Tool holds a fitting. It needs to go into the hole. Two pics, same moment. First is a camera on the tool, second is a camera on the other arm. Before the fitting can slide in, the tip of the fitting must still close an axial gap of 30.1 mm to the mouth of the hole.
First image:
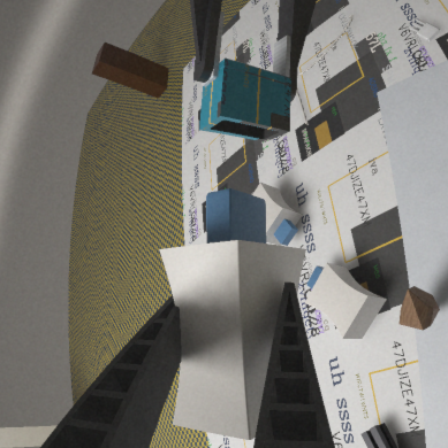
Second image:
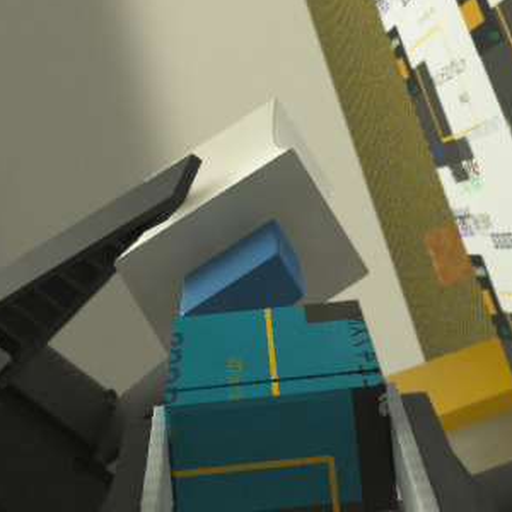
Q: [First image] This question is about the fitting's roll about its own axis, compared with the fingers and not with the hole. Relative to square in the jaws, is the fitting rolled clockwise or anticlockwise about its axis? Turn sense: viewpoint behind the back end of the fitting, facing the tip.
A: Anticlockwise
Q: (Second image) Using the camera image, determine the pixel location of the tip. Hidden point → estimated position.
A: (242, 306)
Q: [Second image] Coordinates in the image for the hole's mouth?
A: (271, 360)
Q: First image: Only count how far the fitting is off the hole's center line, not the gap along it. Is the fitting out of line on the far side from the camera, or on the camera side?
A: On the camera side, 6 mm.
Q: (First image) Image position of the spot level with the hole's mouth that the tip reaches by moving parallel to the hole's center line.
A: (239, 125)
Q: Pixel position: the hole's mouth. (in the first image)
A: (244, 130)
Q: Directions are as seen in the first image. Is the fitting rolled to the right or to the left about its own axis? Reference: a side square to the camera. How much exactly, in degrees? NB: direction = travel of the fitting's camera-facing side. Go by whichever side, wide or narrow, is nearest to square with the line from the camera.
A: 34° left
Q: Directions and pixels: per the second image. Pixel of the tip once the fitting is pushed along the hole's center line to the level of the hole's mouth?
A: (246, 387)
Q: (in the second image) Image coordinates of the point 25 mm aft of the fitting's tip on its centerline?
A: (241, 261)
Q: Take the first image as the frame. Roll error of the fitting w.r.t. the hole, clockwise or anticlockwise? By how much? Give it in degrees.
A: 26° clockwise
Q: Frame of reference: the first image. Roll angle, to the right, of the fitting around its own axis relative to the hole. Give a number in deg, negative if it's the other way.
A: 26
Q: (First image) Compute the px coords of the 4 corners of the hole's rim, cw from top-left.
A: (208, 129), (223, 119), (280, 132), (263, 139)
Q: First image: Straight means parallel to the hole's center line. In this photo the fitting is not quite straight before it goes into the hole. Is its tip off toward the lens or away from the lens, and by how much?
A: Away from the lens, 2°
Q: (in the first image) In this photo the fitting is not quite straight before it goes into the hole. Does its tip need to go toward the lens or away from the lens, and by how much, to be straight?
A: Toward the lens, 2°
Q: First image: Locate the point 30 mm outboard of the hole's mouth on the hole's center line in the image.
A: (242, 198)
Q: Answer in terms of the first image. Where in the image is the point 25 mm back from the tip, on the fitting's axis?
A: (238, 258)
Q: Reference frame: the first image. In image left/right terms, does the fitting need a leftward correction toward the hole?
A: No
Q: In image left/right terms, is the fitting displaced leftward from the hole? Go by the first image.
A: Yes
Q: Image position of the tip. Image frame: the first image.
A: (237, 196)
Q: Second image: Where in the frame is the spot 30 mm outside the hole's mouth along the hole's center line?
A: (263, 283)
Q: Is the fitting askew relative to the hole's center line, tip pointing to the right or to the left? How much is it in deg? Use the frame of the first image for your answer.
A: 1° left
